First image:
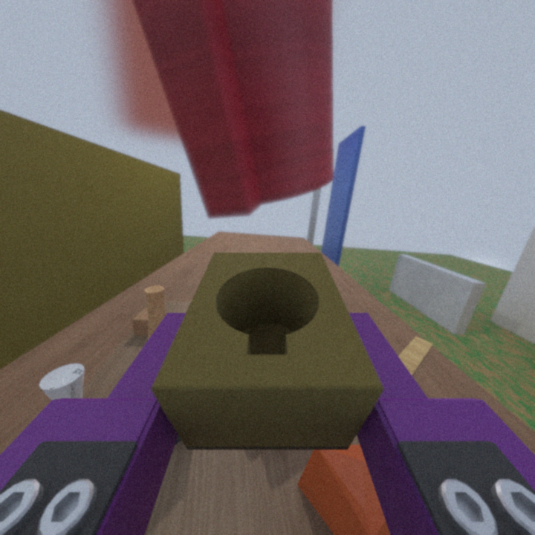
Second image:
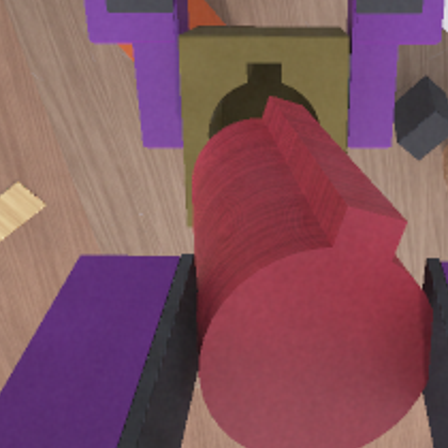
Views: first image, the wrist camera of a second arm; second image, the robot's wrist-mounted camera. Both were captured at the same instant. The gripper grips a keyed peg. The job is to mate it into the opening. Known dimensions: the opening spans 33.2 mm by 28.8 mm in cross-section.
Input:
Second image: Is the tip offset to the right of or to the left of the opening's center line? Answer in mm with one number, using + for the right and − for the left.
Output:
0
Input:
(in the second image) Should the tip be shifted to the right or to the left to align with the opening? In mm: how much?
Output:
0 mm
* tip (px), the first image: x=267, y=186
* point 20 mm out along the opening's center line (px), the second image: x=260, y=159
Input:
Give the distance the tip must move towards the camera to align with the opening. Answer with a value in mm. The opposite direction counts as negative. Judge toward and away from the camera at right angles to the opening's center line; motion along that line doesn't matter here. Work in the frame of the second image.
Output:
2
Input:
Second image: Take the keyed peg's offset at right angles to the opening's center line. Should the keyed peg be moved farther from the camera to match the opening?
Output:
No
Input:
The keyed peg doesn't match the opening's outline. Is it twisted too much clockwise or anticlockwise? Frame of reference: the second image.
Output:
clockwise
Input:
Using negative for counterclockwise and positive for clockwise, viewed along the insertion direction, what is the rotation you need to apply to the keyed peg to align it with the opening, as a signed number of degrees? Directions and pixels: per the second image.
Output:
-19°
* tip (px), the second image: x=258, y=181
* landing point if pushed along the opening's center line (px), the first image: x=267, y=290
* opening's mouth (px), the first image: x=267, y=294
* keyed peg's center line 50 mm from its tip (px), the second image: x=306, y=315
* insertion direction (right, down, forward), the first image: [0.00, 0.84, 0.54]
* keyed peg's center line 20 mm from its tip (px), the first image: x=245, y=60
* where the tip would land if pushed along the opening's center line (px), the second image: x=265, y=144
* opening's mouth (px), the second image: x=264, y=136
